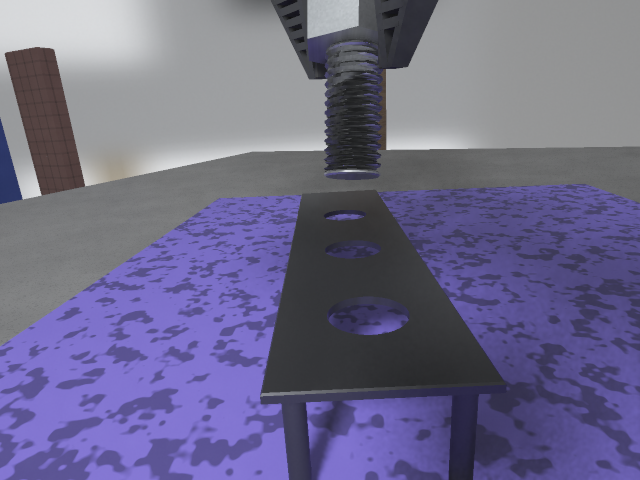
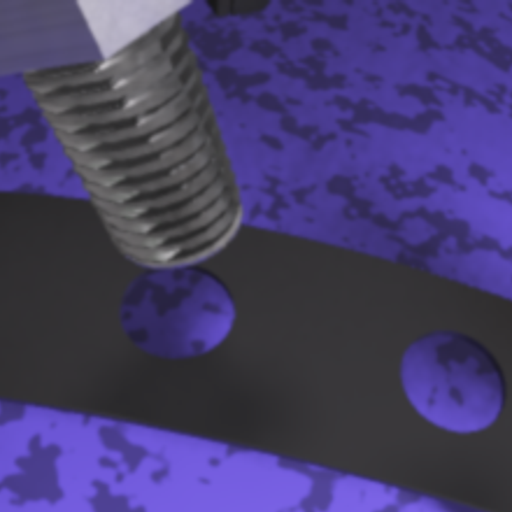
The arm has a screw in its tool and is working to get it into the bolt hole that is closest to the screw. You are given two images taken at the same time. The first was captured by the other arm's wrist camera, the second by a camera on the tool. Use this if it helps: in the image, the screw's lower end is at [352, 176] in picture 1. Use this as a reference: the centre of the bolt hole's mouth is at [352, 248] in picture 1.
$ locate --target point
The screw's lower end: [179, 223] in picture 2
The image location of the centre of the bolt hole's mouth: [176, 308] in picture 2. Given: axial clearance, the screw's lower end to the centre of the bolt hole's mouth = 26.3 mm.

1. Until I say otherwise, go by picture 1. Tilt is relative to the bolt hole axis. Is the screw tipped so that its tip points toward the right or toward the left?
Its tip points toward the left.
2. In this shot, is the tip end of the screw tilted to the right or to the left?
It's tilted to the left.
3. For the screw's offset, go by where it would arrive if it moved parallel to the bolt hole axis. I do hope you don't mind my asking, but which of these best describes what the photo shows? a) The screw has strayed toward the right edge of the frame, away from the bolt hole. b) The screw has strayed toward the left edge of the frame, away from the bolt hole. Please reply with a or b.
a
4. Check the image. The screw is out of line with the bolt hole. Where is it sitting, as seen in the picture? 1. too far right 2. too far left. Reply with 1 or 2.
1
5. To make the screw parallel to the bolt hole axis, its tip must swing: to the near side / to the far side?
Far side
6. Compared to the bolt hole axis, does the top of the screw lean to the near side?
No
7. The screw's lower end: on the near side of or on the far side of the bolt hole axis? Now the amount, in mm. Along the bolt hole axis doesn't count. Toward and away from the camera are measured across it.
0.8 mm to the near side
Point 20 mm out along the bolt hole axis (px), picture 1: [350, 194]
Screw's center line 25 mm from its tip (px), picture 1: [353, 103]
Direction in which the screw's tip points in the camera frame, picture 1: [-0.01, 1.00, 0.04]
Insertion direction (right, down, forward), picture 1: [0.06, 0.95, 0.31]
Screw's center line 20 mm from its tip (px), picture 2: [137, 127]
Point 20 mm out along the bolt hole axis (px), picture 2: [174, 248]
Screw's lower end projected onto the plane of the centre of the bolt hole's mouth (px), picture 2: [182, 306]
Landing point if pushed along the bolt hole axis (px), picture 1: [354, 249]
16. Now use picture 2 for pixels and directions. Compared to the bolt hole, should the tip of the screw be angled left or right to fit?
Left.
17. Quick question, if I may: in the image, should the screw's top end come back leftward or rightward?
It should come back 14° rightward.
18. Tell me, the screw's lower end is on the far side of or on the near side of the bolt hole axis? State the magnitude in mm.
0.4 mm to the far side
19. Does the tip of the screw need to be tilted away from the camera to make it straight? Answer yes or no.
yes
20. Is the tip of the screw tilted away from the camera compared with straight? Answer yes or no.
no
